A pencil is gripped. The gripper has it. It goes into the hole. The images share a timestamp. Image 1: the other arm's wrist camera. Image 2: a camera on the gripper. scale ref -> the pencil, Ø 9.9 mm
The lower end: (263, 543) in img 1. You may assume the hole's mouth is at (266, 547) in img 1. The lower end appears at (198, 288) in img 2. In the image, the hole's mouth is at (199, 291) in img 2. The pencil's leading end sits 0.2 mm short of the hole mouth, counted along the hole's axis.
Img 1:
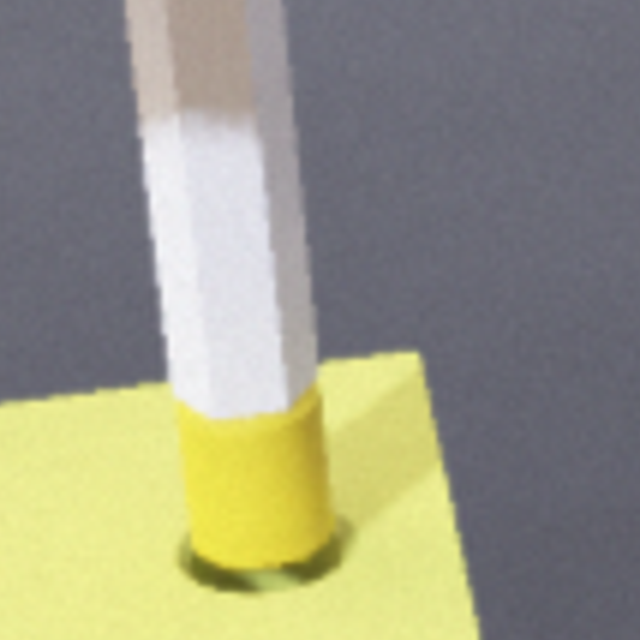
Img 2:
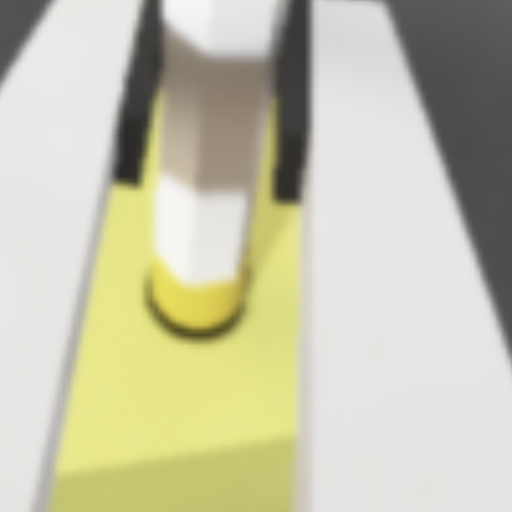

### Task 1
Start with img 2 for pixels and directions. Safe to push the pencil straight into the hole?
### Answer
Yes. It's lined up and straight, so slide it straight in.
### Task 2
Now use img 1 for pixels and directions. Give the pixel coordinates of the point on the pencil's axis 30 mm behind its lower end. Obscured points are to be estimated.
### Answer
(219, 144)
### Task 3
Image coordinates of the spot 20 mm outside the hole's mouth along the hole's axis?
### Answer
(238, 286)
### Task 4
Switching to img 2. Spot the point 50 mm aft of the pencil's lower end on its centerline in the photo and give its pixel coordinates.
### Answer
(221, 60)
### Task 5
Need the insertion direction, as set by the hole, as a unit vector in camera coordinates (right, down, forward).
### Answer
[-0.04, 0.54, 0.84]
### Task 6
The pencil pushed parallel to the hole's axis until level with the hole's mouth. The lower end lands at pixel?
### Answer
(198, 289)
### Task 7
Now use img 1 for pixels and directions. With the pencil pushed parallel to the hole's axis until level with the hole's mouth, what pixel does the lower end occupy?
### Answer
(264, 545)
